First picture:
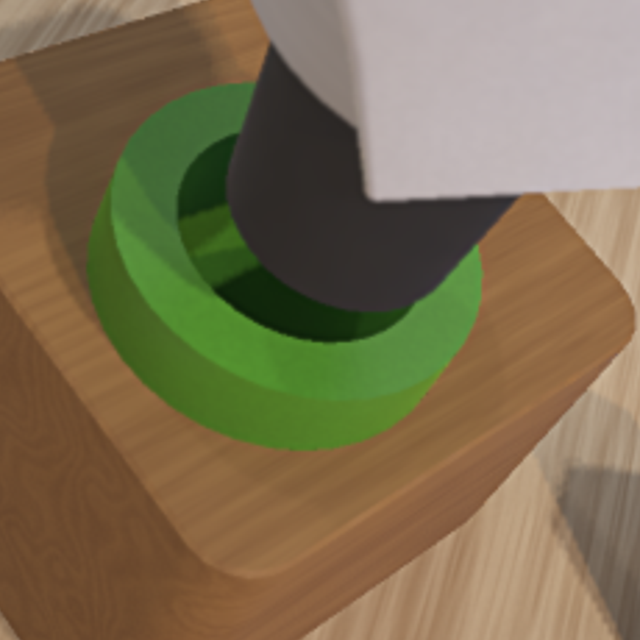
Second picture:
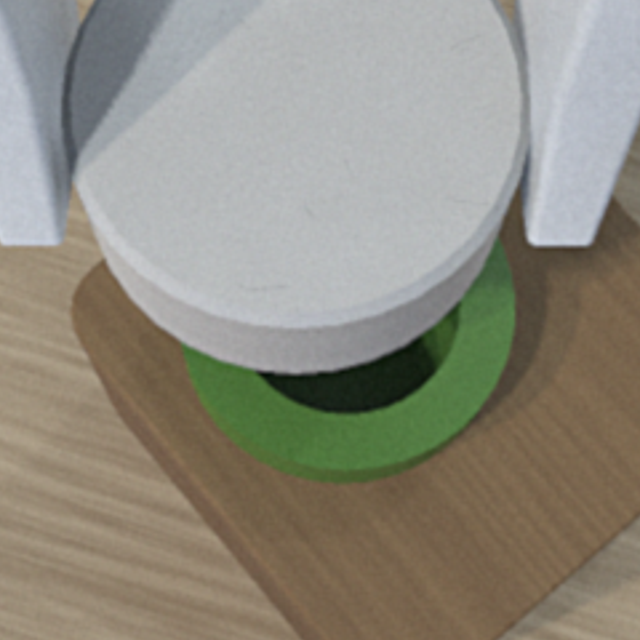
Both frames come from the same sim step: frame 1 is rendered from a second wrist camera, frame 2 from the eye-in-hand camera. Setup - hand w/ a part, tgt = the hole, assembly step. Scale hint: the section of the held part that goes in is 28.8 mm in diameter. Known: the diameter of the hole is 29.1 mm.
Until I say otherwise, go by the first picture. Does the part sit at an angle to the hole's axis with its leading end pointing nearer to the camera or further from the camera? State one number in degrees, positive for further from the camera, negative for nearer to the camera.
1.2
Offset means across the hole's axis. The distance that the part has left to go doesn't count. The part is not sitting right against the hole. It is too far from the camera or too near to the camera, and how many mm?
Too near to the camera, by 6 mm.
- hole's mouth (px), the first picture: [305, 230]
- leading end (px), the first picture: [345, 207]
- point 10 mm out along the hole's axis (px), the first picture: [337, 175]
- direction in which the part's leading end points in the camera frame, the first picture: [-0.41, 0.59, 0.70]
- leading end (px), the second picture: [295, 270]
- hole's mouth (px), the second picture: [345, 302]
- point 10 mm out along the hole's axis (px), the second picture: [350, 278]
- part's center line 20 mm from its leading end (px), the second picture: [295, 209]
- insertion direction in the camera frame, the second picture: [-0.01, 0.23, 0.97]
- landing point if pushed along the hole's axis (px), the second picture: [294, 301]
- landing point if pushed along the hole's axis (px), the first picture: [304, 278]
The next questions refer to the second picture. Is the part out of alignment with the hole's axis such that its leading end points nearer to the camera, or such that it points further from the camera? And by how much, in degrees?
0.7° nearer
